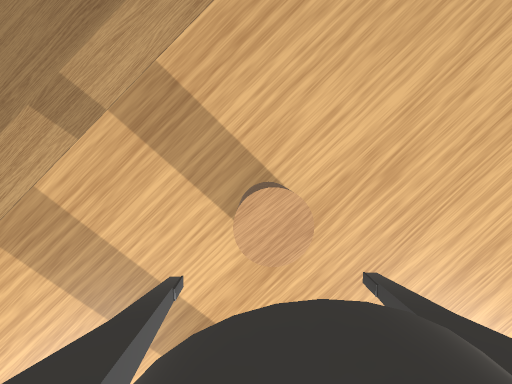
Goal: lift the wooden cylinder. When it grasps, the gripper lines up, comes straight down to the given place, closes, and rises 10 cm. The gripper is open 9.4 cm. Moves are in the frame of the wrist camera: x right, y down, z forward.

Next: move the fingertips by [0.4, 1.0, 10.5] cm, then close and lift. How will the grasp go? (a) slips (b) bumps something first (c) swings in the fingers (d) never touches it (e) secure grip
a

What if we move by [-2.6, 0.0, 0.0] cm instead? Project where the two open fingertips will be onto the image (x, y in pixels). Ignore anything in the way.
[133, 281] and [312, 277]

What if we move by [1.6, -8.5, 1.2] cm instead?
[217, 124] and [381, 121]
